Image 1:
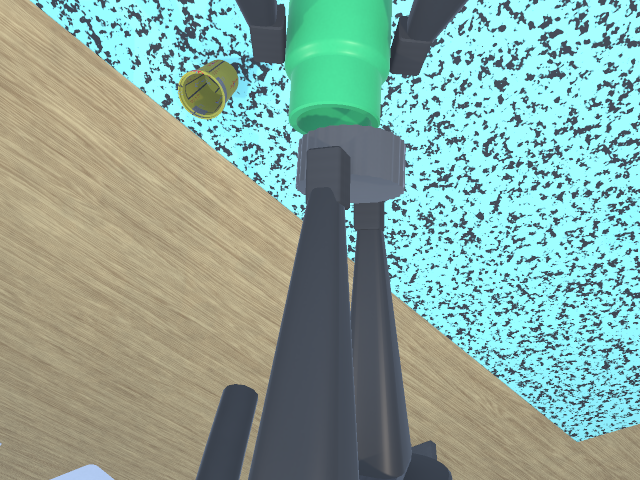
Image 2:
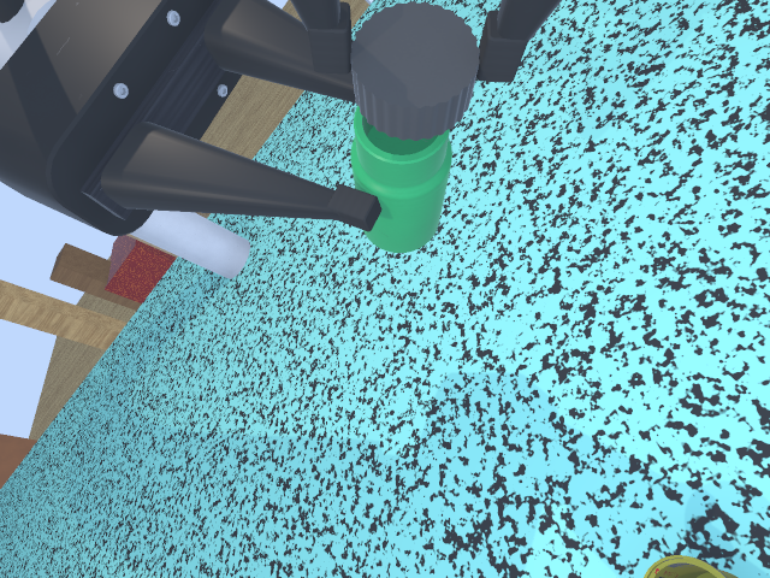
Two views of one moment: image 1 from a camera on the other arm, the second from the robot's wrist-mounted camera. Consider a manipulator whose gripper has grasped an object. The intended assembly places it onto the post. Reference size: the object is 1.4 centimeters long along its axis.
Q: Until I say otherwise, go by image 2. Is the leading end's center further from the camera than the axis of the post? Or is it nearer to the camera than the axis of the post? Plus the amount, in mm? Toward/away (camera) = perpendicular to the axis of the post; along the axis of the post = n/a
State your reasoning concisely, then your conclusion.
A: Image 2: leading end at [413, 89], post at [402, 119]
Image 1: leading end at [351, 146], post at [333, 124]
Let g be the gap along the axis, d the offset away from image 2's camera, and s the offset to the right in image 2
s ≈ 2.7 mm
In image 2 it looks 7.9 mm out along the axis: 0.58 g + 0.82 d - 0.01 s = 7.9
In image 1 it looks 6.3 mm out along the axis: 0.91 g - 0.14 d + 0.38 s = 6.3
Solving: g = 6.6 mm, d = 5.0 mm
So: further, 5.0 mm
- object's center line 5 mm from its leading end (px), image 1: [350, 162]
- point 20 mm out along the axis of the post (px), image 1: [330, 188]
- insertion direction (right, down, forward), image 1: [0.06, -0.99, 0.14]
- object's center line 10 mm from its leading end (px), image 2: [414, 63]
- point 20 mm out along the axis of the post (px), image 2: [403, 70]
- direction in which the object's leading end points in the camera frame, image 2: [0.02, 0.28, 0.96]
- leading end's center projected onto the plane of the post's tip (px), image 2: [412, 104]
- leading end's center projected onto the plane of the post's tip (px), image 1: [352, 126]
